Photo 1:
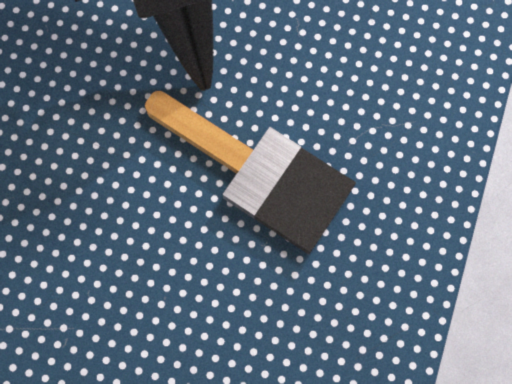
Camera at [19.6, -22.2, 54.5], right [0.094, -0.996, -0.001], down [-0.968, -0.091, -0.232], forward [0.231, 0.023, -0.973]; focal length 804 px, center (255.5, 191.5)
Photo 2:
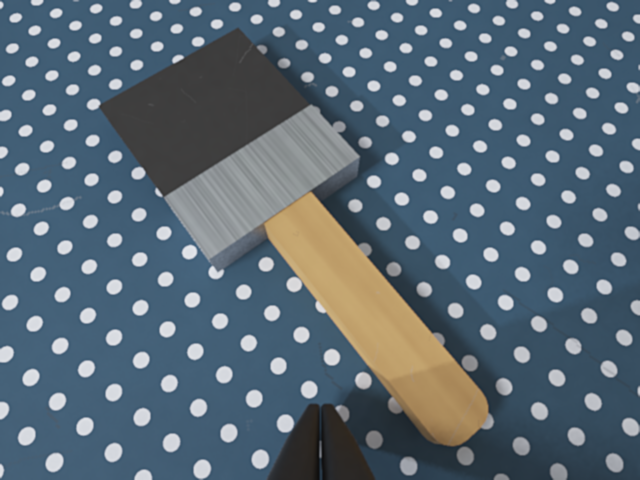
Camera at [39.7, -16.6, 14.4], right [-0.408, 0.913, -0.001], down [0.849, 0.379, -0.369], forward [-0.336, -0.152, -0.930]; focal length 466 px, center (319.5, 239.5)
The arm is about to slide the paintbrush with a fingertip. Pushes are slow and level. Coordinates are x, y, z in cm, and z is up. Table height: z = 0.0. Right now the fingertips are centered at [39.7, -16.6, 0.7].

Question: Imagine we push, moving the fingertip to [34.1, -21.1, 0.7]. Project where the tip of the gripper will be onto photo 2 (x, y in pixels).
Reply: [266, 196]

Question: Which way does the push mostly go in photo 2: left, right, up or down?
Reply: up

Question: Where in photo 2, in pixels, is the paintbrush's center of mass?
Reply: [270, 192]

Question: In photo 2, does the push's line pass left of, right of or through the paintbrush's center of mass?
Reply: Through it

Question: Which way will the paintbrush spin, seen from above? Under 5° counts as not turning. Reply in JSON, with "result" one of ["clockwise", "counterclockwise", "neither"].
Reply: {"result": "neither"}
